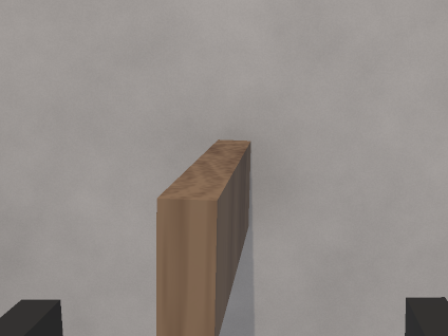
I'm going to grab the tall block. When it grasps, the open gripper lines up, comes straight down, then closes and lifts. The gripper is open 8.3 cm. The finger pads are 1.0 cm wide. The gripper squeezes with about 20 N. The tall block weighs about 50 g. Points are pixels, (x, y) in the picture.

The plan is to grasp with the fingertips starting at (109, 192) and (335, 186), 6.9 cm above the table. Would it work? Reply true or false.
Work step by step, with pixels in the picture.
Way in: clear.
The fingers overlap it by 4.6 cm from their tips.
Width at the pads: 1.7 cm
Once gripped, the pads press on it head-on.
Weight: about 50 g
Center of mass: (216, 216), 1.4 cm horizontally from the middle of where it's gripped
The pads can hold that.
Answer: true
